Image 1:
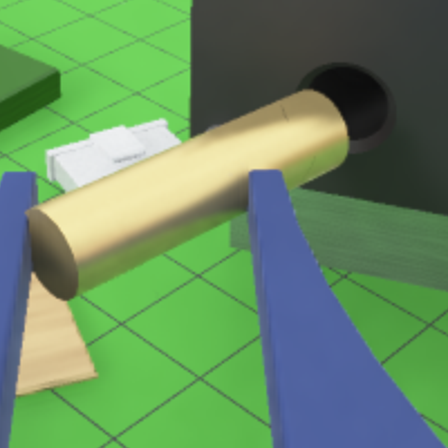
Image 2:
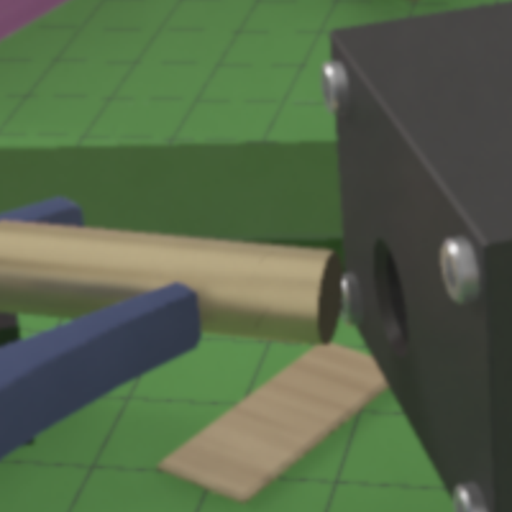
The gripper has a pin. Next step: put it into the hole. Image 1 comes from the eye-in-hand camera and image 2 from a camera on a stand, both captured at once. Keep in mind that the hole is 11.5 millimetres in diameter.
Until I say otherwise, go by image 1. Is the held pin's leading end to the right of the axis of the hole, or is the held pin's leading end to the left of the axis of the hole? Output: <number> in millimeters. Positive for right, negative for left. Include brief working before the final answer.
Tip at (316, 130), hole at (344, 108)
Gap along the axis ≈ 6.7 mm
Pushed straight in, it lands at (328, 105)
Its miss has a component of 16.5 px left
Scale that way ≈ 7.4 px/mm
Offset = 16.5 / 7.4 = 2.2 mm
Answer: -2.2
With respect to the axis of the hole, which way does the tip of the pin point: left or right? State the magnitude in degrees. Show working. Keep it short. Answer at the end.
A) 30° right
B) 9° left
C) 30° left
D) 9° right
Tip at (316, 130)
30 mm back along its center line: (138, 213)
If it were straight, that would be at (255, 263)
The difference has a component of 130.7 px left
At about 8.76 px/mm, that's 130.7 / 8.76 = 14.9 mm
Its tail end leans asin(14.9 / 30) = 30° that way, so its tip points right
Answer: A
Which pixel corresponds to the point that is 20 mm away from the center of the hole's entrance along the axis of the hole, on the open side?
(310, 187)
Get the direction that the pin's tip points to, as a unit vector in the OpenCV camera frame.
[0.75, -0.34, 0.57]
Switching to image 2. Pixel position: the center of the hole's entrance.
(390, 297)
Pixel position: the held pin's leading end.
(330, 298)
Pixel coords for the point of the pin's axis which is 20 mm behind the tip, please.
(171, 282)
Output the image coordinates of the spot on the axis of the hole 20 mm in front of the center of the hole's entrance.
(224, 329)
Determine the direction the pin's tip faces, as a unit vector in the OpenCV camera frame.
[0.96, 0.05, -0.26]
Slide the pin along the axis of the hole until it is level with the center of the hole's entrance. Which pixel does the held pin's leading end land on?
(384, 288)
